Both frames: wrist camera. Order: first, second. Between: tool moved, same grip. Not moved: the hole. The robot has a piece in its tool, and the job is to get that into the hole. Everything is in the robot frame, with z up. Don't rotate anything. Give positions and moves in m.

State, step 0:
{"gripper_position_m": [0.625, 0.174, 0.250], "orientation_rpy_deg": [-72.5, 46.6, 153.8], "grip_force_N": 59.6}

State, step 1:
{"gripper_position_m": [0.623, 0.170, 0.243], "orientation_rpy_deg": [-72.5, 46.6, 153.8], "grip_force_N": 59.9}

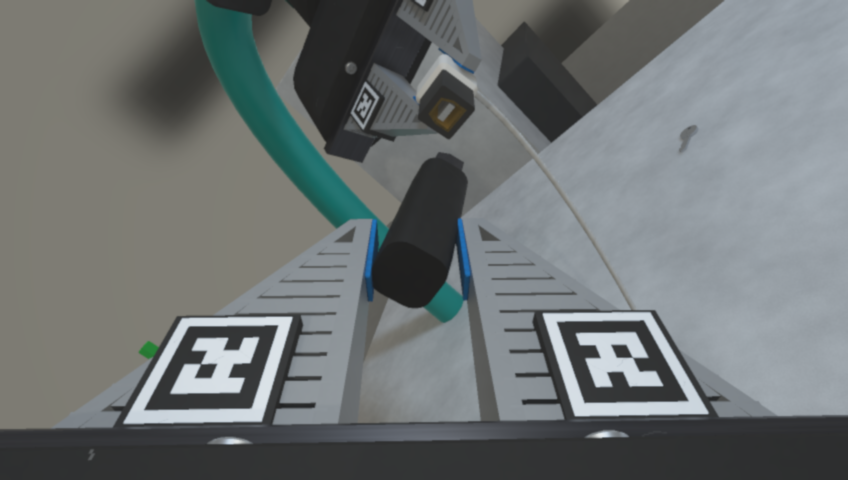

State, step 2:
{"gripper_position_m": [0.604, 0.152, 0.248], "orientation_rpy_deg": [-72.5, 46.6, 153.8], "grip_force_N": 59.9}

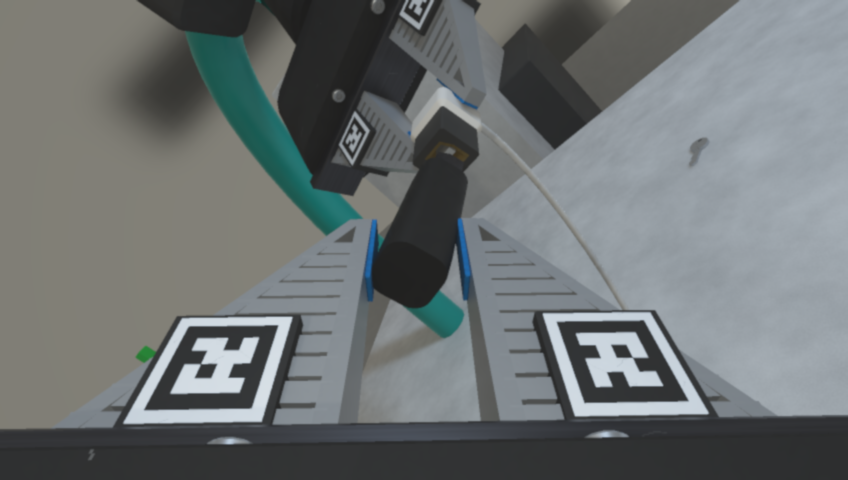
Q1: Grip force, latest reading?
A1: 59.9 N
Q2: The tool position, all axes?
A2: [0.604, 0.152, 0.248]
